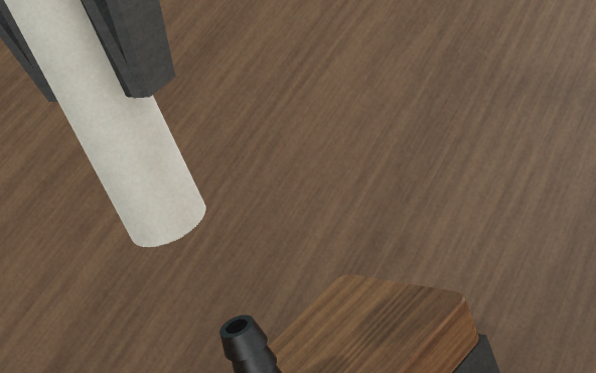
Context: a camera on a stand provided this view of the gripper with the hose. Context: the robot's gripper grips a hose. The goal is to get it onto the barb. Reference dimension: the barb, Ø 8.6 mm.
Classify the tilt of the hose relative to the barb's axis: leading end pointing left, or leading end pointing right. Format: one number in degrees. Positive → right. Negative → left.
1
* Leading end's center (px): [169, 223]
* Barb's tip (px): [236, 326]
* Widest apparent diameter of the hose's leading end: 81 px
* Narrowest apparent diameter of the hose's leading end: 37 px
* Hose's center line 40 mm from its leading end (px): [65, 17]
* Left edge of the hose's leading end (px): [132, 240]
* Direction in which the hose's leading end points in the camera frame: [0.35, 0.78, 0.52]
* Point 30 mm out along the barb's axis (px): [171, 189]
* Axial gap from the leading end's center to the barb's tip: 24.6 mm
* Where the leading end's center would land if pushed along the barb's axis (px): [222, 333]
